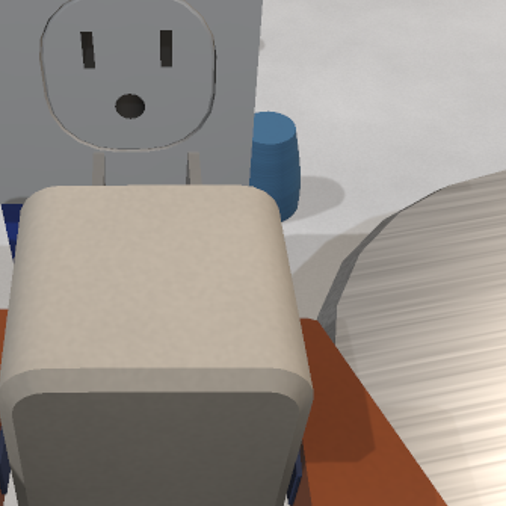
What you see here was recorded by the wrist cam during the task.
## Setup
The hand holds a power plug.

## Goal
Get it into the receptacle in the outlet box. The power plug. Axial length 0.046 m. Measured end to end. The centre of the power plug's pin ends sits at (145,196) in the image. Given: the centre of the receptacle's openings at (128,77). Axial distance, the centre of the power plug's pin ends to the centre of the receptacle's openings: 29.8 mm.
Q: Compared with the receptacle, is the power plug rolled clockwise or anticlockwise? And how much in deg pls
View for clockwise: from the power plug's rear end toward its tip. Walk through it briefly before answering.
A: Across its tip, its midline runs from (95,196) to (195,196)
Matched to the receptacle, that would run from (95,198) to (195,194)
So it's rolled about 3° clockwise
=> 3 deg clockwise
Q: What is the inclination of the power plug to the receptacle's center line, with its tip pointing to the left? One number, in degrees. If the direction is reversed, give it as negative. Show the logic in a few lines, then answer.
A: Tip at (145,196)
30 mm back along its center line: (149,365)
If it were straight, that would be at (137,365)
The difference has a component of 11.7 px to the right
At about 8.51 px/mm, that's 11.7 / 8.51 = 1.4 mm
Its rear end leans asin(1.4 / 30) = 3° that way, so its tip points to the left
=> +3
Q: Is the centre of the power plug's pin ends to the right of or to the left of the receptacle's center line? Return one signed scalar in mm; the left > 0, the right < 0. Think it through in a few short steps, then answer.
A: Tip at (145,196), receptacle at (128,77)
Gap along the axis ≈ 29.8 mm
Pushed straight in, it lands at (150,78)
Its miss has a component of 22.0 px to the right
Scale that way ≈ 6.0 px/mm
Offset = 22.0 / 6.0 = 3.7 mm
=> -3.7
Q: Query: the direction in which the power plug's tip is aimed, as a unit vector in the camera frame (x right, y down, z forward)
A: [-0.01, -0.73, 0.68]
